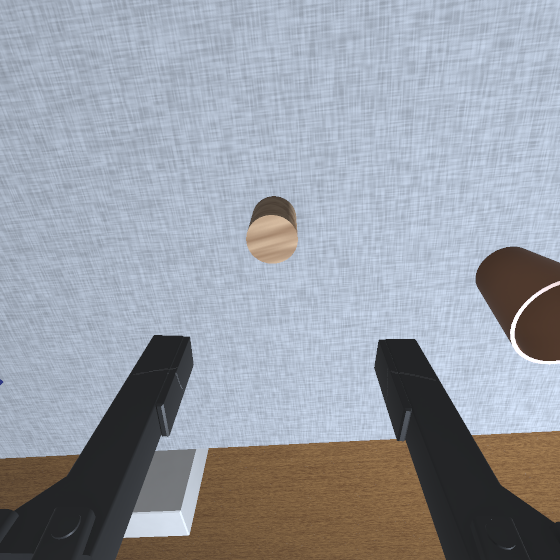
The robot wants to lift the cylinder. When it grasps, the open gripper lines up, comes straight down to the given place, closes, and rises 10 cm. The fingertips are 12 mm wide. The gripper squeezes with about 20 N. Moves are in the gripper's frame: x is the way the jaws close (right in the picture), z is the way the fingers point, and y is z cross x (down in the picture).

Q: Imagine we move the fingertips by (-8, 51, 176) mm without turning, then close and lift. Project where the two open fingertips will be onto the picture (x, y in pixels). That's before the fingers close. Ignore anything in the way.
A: (239, 265) and (311, 265)

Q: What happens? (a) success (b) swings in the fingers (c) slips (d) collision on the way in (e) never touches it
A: e

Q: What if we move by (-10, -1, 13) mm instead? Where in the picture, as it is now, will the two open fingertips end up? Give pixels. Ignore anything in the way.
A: (172, 324) and (341, 326)

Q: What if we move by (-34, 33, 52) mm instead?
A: (155, 337) and (275, 338)

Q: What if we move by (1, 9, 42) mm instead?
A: (219, 306) and (355, 308)

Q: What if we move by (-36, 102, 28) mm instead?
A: (156, 471) and (269, 473)
